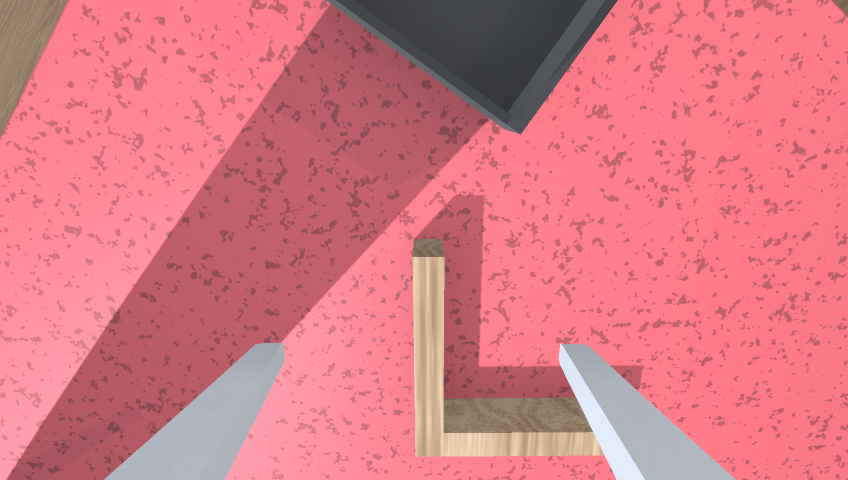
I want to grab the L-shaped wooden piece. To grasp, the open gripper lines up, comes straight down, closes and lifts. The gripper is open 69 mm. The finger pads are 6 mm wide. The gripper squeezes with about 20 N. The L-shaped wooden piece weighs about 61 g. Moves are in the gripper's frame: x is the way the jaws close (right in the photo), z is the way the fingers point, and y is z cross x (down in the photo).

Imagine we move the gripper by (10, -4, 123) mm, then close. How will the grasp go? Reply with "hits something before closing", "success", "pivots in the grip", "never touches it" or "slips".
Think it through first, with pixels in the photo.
Open fingertips: (373, 219) and (510, 219)
Their height above the table: 18 mm
Way in: clear.
Between the pads: nothing. They close 13 mm to the side of it.
Answer: never touches it

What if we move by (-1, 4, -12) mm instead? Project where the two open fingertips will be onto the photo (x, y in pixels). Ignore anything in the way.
(266, 395) and (569, 395)

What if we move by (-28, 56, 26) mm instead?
(237, 457) and (441, 458)

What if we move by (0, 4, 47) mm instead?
(323, 290) and (520, 291)

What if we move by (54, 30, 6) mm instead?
(490, 436) and (735, 437)

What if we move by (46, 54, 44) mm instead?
(452, 420) and (636, 420)

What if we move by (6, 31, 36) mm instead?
(338, 378) and (538, 379)
